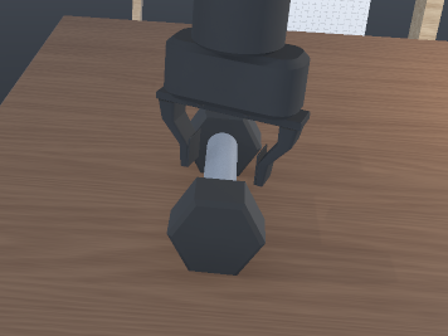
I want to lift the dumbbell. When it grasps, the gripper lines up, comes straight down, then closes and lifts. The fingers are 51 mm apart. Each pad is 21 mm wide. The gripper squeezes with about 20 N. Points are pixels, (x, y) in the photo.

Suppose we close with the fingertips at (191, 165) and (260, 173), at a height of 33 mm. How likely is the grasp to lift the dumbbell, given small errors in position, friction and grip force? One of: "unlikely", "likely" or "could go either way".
unlikely
